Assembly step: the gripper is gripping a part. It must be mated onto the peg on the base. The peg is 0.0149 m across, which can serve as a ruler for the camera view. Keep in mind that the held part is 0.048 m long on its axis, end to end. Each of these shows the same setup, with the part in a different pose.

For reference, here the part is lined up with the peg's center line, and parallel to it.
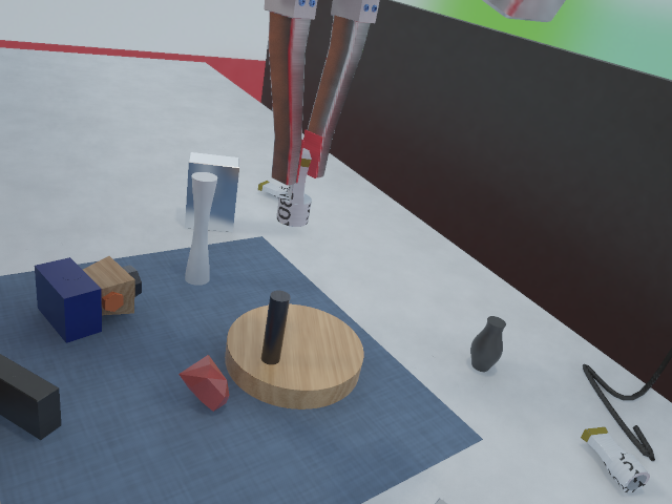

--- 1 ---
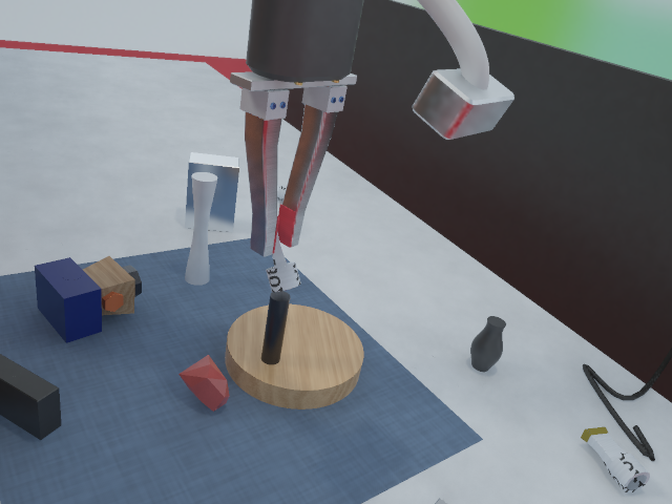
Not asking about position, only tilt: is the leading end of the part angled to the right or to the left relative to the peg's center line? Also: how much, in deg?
Right, 24°
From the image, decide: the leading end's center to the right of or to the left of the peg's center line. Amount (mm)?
Right, 3.6 mm
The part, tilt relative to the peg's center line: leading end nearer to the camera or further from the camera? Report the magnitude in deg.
Nearer, 24°
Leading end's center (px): (286, 288)
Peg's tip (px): (280, 295)
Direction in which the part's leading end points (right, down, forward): [0.25, 0.97, 0.09]
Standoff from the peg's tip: 8.9 mm

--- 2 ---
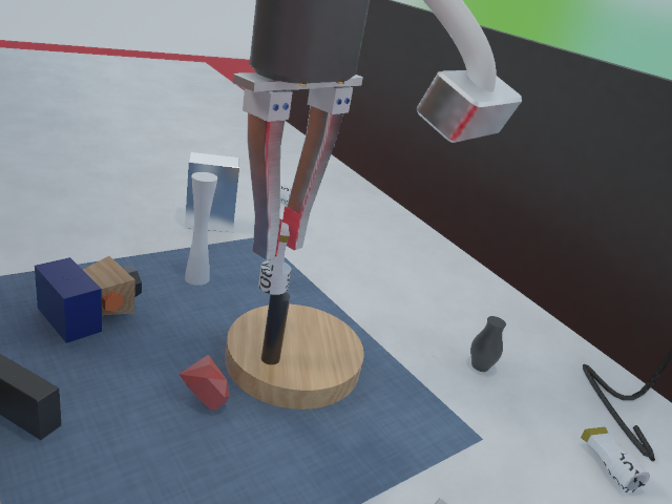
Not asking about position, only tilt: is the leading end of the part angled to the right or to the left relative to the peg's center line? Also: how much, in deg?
0°
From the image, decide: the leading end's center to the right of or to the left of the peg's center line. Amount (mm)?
Left, 6.1 mm
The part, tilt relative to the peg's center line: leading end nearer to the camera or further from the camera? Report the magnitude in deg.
0°
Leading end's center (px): (273, 286)
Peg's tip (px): (280, 295)
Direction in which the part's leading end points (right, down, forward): [-0.18, 0.87, 0.46]
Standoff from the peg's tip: 4.2 mm

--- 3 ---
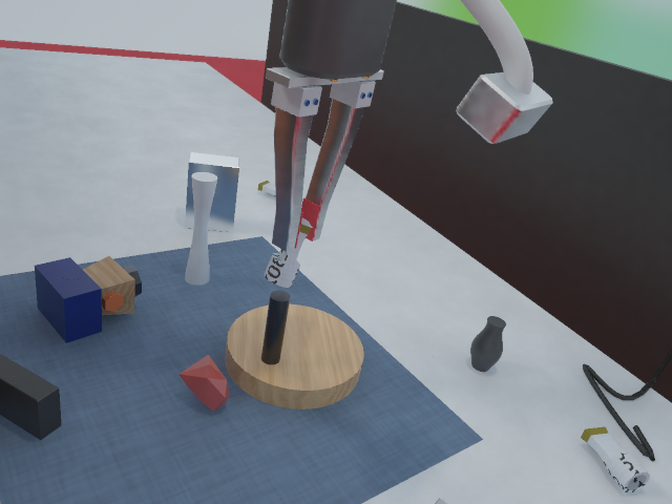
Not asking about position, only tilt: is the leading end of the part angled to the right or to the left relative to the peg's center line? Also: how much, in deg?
Left, 14°
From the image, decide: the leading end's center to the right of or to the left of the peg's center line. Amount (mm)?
Left, 3.6 mm
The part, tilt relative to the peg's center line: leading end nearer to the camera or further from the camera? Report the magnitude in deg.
Nearer, 11°
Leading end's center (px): (277, 280)
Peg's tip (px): (280, 295)
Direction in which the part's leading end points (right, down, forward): [-0.40, 0.88, 0.25]
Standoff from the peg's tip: 11.4 mm

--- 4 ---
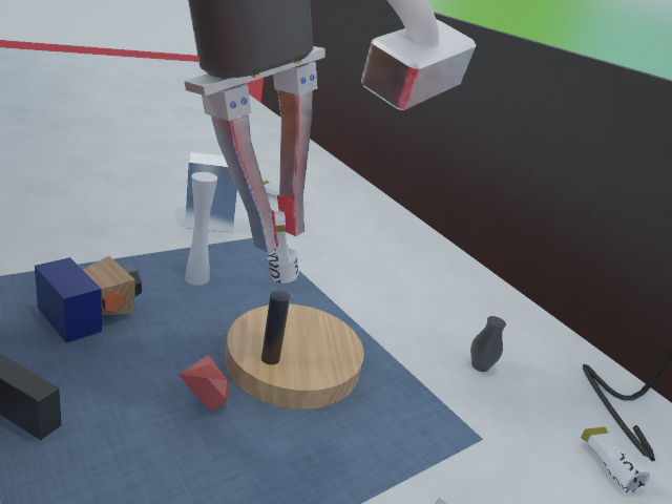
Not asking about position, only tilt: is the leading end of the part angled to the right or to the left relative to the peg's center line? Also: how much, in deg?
Right, 13°
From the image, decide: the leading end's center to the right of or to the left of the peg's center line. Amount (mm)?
Right, 0.7 mm
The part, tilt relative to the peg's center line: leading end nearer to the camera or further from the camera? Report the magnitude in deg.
Further, 5°
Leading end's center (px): (284, 274)
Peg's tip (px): (280, 295)
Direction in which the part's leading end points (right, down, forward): [0.05, 0.84, 0.54]
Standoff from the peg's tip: 12.2 mm

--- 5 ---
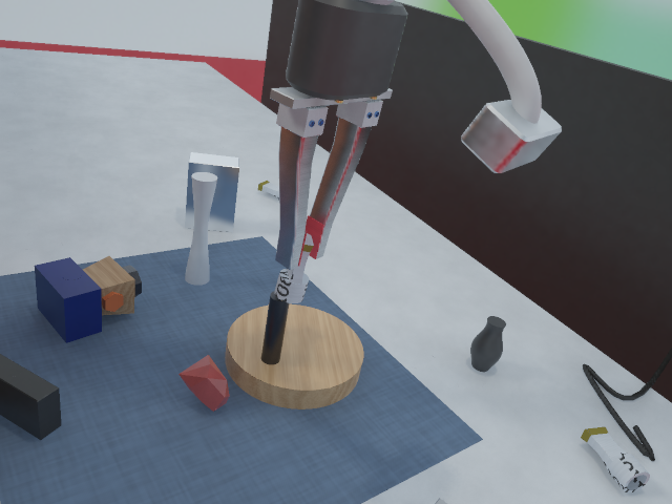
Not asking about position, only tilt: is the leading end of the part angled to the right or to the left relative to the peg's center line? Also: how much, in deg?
Left, 6°
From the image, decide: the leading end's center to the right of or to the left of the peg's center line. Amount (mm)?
Right, 6.2 mm
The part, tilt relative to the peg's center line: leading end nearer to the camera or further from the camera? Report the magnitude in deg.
Nearer, 2°
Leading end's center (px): (288, 295)
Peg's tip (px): (280, 295)
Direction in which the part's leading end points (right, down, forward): [-0.28, 0.87, 0.41]
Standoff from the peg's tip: 1.3 mm

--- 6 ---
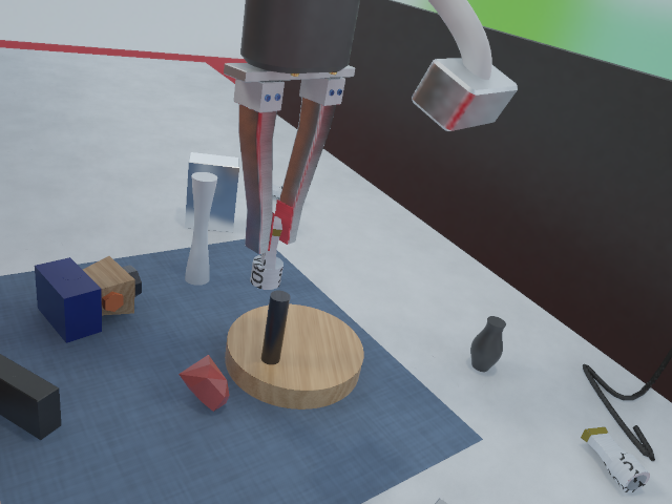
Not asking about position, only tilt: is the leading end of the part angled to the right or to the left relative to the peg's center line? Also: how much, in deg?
Left, 1°
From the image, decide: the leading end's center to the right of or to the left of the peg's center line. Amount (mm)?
Left, 12.3 mm
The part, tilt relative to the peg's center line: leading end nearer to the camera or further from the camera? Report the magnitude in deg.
Nearer, 1°
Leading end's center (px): (265, 282)
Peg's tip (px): (280, 295)
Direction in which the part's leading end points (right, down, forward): [-0.19, 0.88, 0.45]
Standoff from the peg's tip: 9.5 mm

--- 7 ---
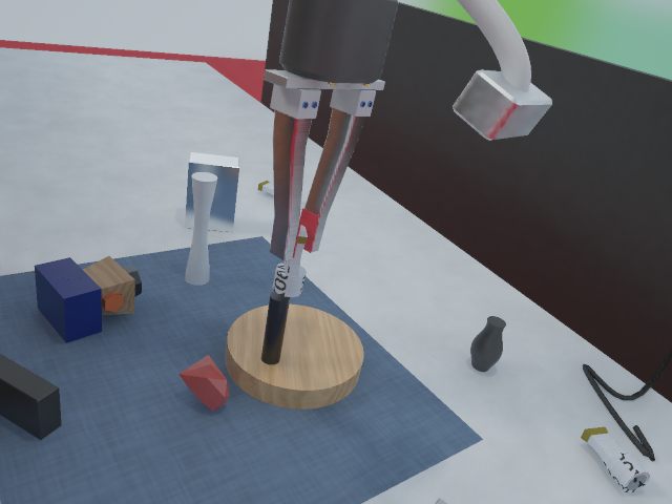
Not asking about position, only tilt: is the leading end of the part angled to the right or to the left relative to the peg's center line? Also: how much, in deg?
Left, 2°
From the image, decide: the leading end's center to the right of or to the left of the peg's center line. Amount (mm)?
Right, 4.3 mm
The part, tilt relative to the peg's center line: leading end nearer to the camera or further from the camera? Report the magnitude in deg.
Nearer, 3°
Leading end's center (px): (287, 289)
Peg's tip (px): (280, 295)
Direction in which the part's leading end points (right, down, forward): [-0.21, 0.88, 0.41]
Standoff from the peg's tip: 6.5 mm
